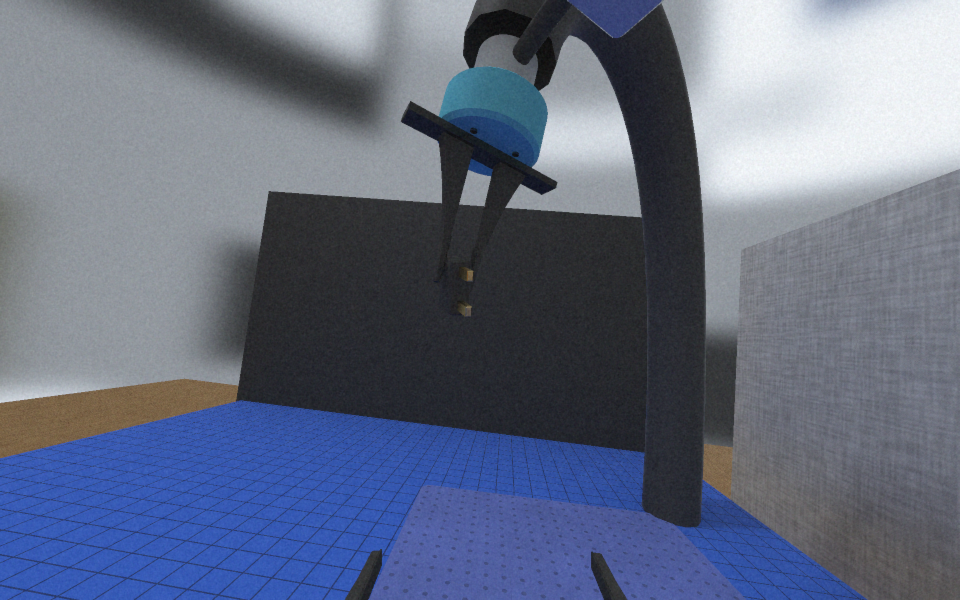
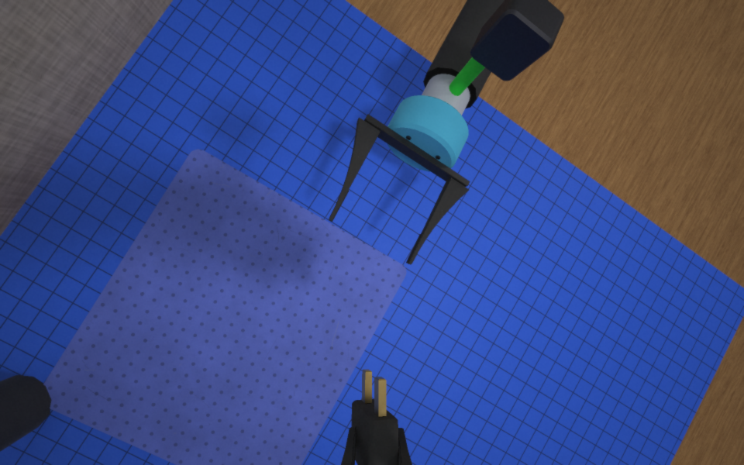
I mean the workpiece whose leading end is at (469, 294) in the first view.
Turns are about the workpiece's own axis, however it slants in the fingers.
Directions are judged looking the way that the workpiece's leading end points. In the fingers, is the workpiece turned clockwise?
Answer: Yes
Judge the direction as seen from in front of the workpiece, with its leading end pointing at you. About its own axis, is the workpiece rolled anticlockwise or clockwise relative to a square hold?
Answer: Anticlockwise
